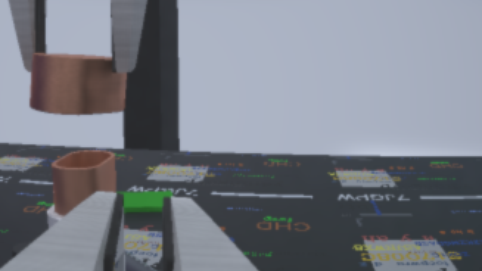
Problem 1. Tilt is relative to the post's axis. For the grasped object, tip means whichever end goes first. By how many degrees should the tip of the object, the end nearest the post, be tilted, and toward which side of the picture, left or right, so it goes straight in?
5.6° to the right
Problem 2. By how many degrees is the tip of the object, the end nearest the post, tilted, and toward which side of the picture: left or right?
5.6° to the left
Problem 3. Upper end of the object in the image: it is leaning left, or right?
right
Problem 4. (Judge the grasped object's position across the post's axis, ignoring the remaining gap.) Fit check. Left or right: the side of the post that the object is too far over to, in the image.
Left
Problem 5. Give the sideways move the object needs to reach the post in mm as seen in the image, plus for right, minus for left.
+1.6 mm
